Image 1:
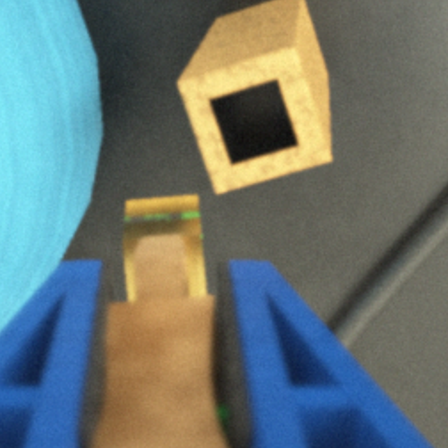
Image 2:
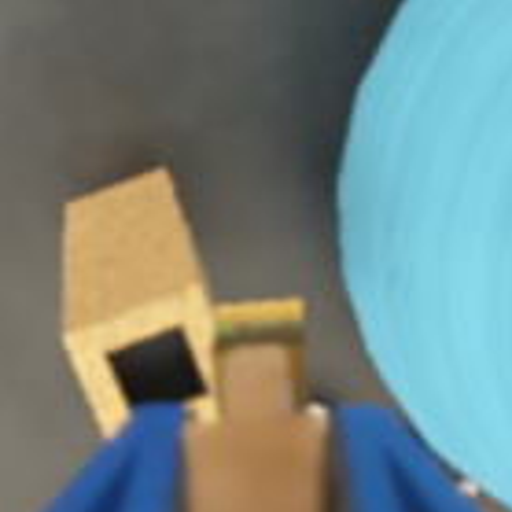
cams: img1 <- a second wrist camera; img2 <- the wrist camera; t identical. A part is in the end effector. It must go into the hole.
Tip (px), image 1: (165, 229)
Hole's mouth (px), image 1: (253, 122)
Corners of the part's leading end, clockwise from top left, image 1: (126, 199), (197, 193), (203, 259), (133, 265)
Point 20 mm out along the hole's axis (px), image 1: (241, 175)
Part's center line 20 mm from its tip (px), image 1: (165, 317)
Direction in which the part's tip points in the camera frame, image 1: [0.00, -0.26, 0.96]
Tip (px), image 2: (261, 342)
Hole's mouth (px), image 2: (157, 374)
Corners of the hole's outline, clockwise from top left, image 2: (101, 352), (183, 321), (212, 395), (132, 425)
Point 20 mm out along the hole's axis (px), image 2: (173, 469)
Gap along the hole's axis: 1.38 cm
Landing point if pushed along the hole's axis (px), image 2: (241, 289)
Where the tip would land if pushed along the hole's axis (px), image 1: (182, 188)

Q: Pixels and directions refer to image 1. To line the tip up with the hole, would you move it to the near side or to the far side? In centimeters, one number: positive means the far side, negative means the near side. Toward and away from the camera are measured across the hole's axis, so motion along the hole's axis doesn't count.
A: -1.02

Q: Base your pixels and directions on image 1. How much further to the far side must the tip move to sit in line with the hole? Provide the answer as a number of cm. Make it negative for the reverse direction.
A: -1.02

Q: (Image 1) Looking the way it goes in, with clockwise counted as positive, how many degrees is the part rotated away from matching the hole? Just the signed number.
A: +14

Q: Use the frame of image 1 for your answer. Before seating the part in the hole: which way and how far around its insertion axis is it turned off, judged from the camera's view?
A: clockwise 14°

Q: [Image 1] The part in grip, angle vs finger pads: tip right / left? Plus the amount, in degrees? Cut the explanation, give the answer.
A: 0°

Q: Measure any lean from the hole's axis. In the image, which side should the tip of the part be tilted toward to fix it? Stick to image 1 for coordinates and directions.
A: Right

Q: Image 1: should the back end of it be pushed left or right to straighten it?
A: left

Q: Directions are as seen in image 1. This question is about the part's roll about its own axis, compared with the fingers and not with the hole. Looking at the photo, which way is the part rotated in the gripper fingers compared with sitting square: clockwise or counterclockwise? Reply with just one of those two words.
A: counterclockwise

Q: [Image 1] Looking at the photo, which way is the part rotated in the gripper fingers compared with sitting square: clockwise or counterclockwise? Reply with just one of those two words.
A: counterclockwise

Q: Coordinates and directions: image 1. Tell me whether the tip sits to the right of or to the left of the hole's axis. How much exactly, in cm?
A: 0.54 cm left

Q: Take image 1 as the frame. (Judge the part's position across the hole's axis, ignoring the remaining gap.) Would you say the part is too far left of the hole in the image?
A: Yes

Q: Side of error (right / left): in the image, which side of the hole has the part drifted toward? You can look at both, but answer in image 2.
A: Right
